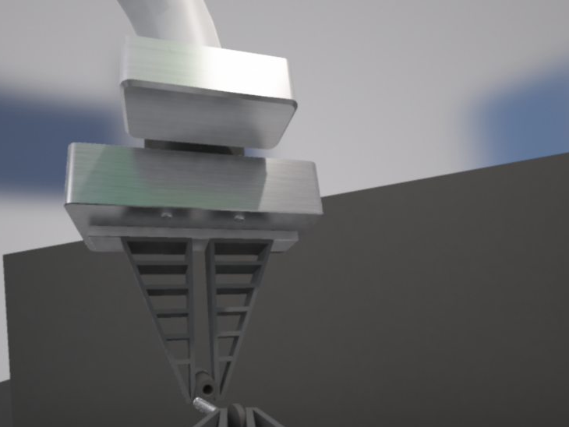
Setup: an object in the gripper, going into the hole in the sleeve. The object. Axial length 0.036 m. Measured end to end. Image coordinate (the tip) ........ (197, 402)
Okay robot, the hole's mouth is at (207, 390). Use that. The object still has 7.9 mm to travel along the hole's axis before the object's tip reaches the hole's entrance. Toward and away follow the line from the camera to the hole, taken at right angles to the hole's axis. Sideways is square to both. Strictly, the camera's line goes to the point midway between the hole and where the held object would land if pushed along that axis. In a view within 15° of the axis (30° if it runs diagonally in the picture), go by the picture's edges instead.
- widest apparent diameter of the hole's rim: 11 px
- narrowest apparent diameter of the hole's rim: 10 px
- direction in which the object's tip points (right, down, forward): [-0.49, 0.12, 0.86]
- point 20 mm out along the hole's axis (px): (215, 403)
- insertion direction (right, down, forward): [-0.23, 0.12, 0.97]
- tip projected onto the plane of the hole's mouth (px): (195, 397)
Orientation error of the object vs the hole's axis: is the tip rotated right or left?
left
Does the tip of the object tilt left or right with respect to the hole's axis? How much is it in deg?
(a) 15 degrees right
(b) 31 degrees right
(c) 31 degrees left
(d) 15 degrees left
d
